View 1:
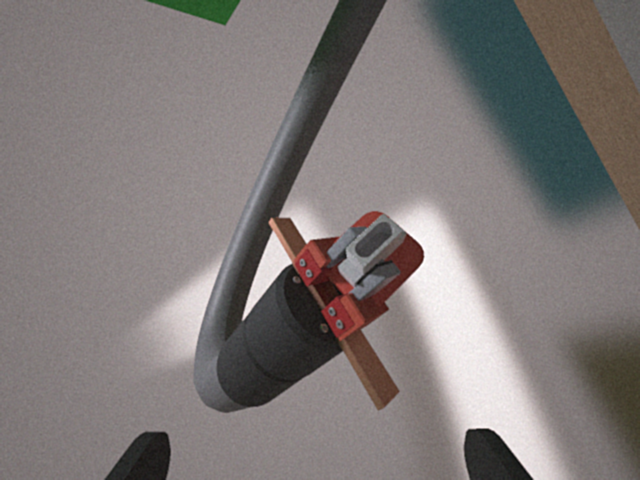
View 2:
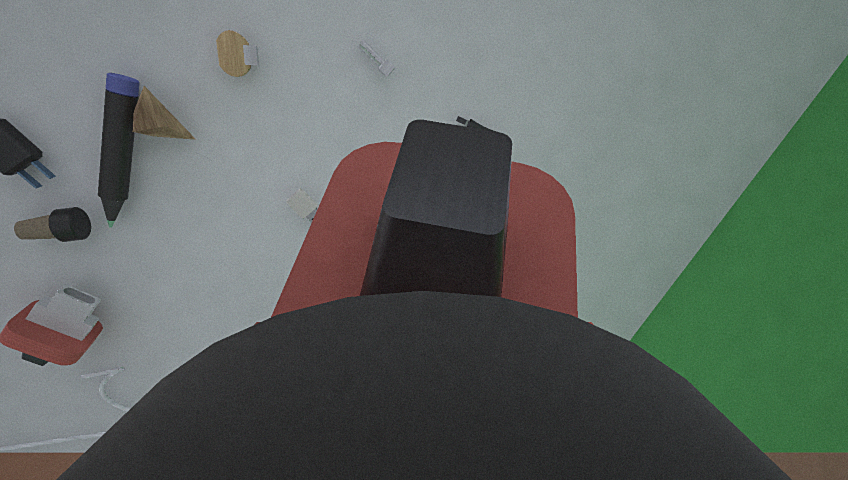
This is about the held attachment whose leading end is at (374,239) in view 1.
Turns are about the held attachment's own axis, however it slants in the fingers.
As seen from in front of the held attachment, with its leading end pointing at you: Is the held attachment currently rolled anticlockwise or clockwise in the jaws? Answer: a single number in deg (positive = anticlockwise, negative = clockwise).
11
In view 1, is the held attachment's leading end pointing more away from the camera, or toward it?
toward
